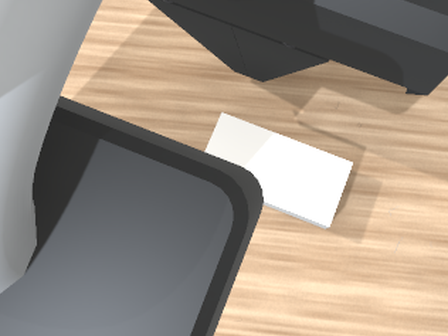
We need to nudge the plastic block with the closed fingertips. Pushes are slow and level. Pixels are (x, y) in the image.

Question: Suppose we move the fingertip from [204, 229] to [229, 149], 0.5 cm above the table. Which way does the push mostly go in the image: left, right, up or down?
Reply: up

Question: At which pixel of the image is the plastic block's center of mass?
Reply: [274, 171]

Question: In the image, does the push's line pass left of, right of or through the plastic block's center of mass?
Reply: Left of it

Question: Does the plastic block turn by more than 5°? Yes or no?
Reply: Yes
